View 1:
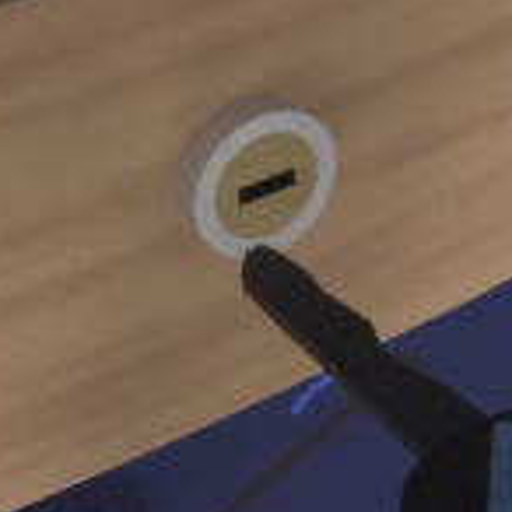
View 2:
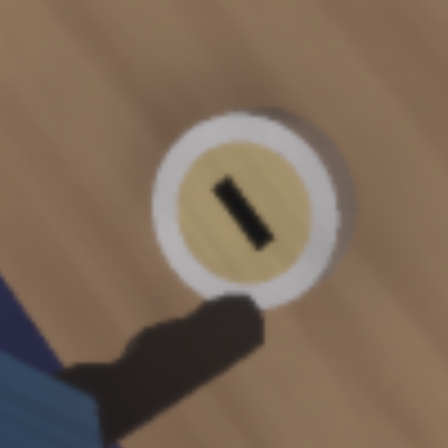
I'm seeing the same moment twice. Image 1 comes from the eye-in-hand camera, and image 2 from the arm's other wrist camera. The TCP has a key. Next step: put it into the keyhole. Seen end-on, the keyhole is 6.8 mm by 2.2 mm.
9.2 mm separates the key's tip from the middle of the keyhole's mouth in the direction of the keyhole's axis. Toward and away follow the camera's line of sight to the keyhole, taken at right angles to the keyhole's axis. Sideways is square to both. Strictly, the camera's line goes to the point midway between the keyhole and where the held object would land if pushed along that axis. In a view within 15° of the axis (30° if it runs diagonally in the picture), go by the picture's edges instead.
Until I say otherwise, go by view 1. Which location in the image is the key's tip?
(254, 254)

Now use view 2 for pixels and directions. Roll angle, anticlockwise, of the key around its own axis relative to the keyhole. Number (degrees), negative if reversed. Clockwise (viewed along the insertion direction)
3

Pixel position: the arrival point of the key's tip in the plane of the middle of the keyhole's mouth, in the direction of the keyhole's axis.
(292, 282)

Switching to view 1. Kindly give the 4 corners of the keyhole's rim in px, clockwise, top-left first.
(237, 188), (294, 166), (295, 183), (239, 206)

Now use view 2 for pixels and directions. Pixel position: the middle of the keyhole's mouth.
(243, 213)

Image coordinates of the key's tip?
(246, 308)

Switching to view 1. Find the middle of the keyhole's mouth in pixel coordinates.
(267, 186)

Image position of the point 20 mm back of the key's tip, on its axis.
(375, 367)

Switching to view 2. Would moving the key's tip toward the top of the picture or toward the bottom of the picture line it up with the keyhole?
Up

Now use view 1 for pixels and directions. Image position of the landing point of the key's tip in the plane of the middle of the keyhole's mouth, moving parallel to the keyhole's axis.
(205, 209)

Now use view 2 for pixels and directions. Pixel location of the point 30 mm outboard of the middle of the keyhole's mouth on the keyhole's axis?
(67, 291)

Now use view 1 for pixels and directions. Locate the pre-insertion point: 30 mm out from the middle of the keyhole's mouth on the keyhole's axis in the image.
(451, 338)

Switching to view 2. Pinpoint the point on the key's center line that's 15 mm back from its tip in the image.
(164, 359)

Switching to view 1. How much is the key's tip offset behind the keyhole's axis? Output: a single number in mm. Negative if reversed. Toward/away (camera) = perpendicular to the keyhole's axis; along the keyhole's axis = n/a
-4.2

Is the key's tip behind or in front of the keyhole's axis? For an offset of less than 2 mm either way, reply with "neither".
In front
